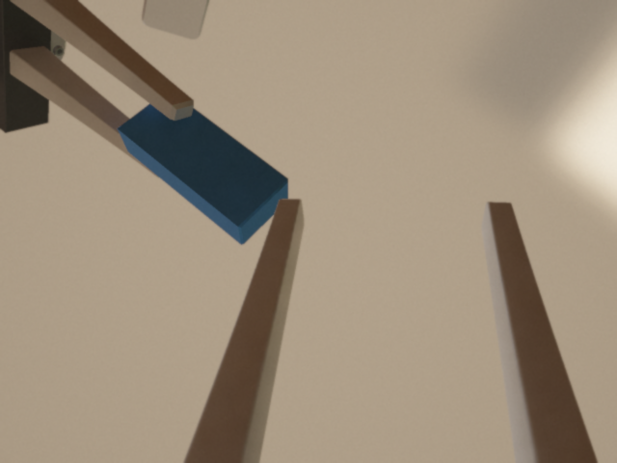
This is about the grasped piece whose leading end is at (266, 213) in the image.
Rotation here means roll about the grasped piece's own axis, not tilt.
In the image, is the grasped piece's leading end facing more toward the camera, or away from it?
Toward
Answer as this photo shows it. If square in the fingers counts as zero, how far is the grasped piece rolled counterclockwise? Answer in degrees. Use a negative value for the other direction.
28
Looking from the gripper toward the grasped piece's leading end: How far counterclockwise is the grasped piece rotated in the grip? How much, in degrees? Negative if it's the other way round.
-28
